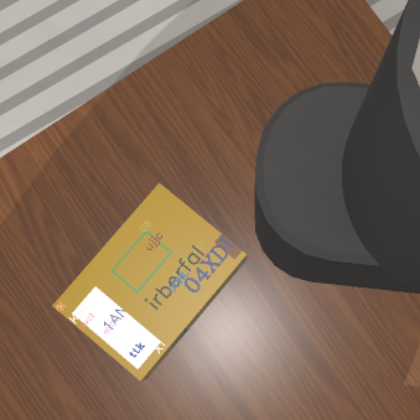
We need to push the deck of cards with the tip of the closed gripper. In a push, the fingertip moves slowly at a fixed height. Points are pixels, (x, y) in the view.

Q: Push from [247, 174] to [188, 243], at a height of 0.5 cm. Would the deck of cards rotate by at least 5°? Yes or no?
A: No
